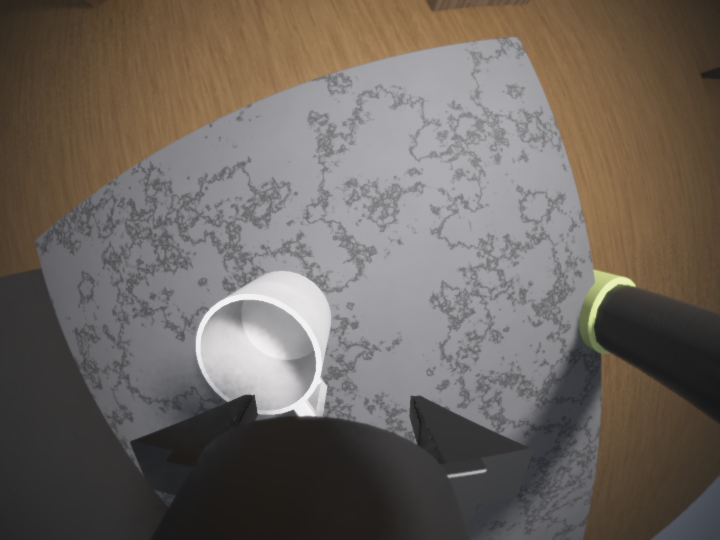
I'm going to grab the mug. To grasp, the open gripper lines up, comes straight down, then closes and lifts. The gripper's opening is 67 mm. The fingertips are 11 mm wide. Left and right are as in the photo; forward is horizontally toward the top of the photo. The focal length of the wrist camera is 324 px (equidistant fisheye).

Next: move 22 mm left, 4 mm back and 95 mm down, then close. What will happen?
It's held firmly, and lifts cleanly.

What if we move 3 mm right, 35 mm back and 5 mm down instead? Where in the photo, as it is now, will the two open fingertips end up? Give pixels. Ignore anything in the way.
[275, 456] and [409, 457]

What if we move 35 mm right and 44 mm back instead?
[338, 479] and [470, 469]
